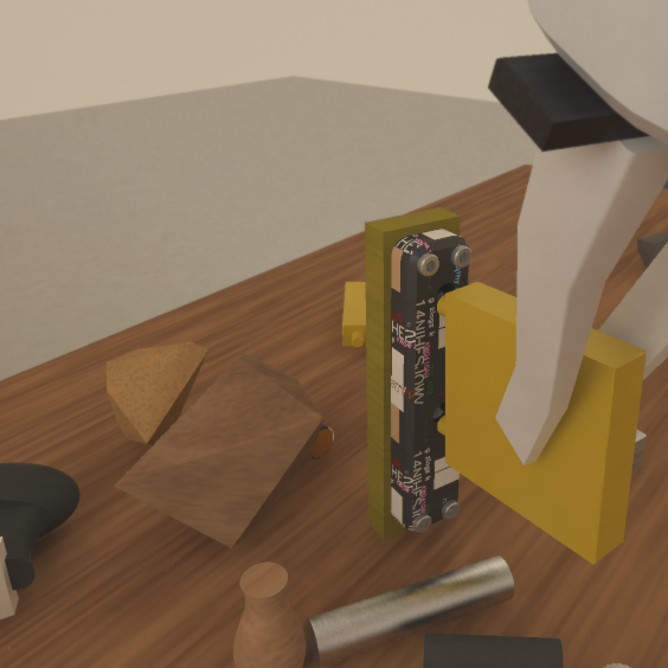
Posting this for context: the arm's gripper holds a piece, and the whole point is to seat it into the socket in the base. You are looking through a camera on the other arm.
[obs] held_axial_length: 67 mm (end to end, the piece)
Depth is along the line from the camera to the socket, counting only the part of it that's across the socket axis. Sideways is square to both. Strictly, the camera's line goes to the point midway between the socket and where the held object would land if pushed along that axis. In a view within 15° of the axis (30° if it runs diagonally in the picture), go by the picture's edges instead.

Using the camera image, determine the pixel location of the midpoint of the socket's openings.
[445, 356]
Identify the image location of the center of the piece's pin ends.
[443, 365]
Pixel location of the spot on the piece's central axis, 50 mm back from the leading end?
[567, 434]
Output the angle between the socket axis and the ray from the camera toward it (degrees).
46.3 degrees
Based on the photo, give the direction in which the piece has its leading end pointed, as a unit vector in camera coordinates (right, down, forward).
[-0.64, -0.29, 0.71]
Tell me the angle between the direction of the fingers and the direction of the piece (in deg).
64.6 degrees
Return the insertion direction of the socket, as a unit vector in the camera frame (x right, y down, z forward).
[-0.56, -0.33, 0.76]
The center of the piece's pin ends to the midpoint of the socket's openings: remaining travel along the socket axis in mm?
1.9 mm
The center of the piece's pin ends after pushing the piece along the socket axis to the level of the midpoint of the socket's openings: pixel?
[440, 363]
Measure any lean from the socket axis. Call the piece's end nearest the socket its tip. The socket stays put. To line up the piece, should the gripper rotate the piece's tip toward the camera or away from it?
Rotate the tip 3.2° away from the camera.
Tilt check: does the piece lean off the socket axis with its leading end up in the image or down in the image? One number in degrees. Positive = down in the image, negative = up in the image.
+4.7
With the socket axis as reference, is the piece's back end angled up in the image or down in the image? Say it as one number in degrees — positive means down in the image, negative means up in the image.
-4.7
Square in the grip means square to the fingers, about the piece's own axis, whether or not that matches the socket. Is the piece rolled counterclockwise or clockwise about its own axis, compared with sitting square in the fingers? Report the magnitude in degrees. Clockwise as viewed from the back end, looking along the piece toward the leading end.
0.0 degrees
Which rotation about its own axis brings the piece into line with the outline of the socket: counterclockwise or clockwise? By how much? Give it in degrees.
clockwise, 1.2 degrees
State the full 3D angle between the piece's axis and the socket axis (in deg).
5.7 degrees
